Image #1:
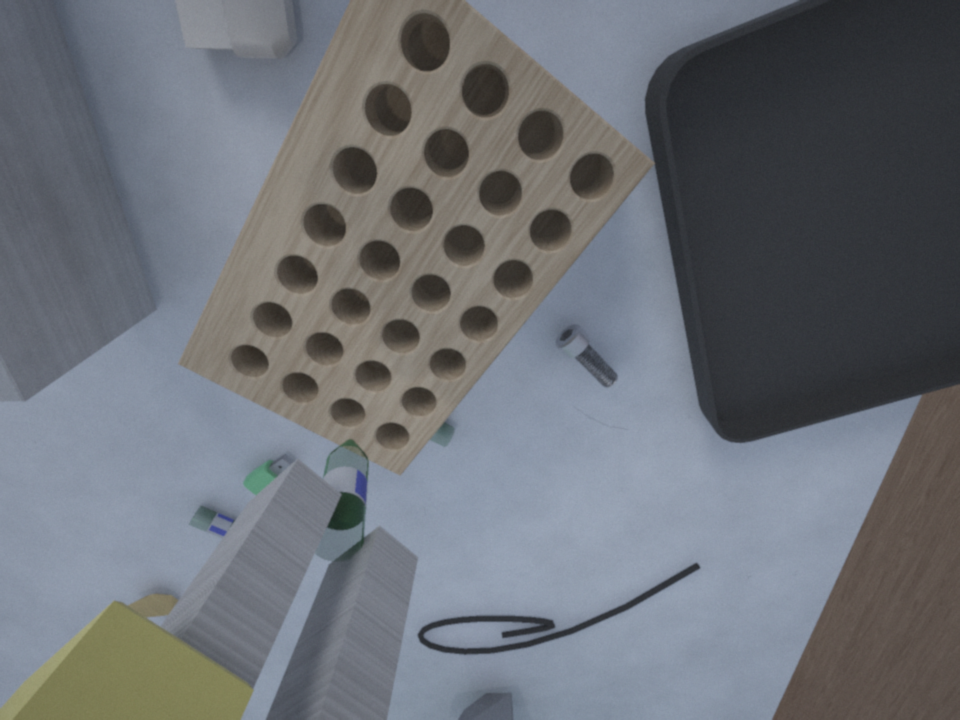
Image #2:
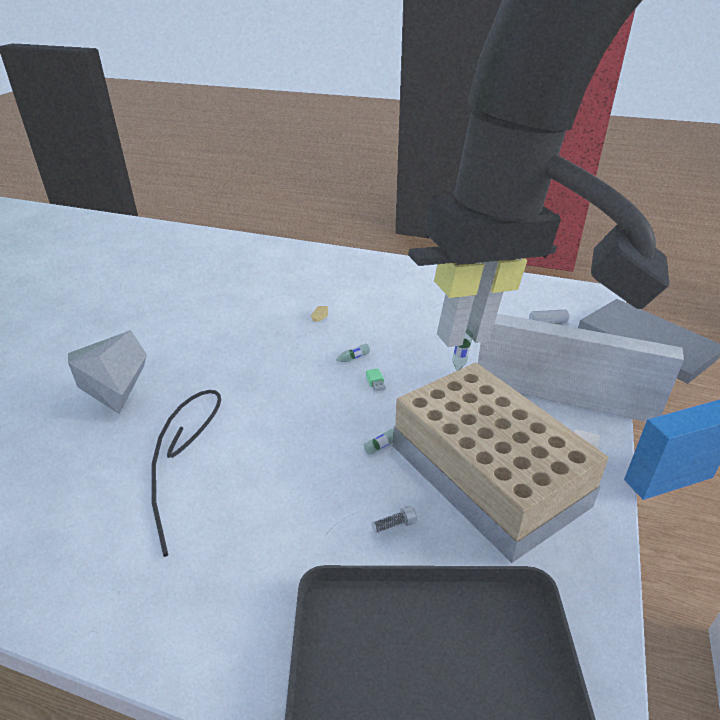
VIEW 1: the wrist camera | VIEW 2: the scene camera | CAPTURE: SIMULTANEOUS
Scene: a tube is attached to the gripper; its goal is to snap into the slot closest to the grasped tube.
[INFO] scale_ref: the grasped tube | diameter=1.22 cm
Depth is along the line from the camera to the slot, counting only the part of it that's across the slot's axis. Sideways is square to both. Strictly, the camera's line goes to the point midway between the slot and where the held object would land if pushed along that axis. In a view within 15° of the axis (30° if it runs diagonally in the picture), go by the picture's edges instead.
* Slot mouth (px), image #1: (373, 377)
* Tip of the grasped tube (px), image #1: (350, 443)
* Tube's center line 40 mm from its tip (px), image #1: (338, 533)
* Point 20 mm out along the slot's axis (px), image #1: (362, 406)
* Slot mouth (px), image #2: (452, 406)
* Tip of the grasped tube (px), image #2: (457, 369)
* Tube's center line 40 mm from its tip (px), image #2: (464, 336)
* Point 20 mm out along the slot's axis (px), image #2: (454, 388)
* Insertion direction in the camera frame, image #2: [0.00, 0.80, 0.60]
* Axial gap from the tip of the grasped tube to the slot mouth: 42 mm
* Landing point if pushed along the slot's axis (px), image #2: (453, 406)
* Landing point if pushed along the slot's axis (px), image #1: (373, 375)
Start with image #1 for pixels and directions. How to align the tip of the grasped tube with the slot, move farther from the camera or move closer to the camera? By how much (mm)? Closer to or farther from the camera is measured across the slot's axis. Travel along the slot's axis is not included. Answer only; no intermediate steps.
Farther, 1 mm
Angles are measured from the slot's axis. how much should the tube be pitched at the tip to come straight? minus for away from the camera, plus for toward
+8°
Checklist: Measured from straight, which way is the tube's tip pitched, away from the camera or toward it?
The tip is pitched 8° away from the camera.
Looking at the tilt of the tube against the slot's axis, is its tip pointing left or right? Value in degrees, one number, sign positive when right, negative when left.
-6
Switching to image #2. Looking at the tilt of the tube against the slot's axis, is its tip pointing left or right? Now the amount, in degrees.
Left, 4°
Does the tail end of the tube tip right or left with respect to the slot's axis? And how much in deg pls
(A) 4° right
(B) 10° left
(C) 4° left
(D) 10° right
A
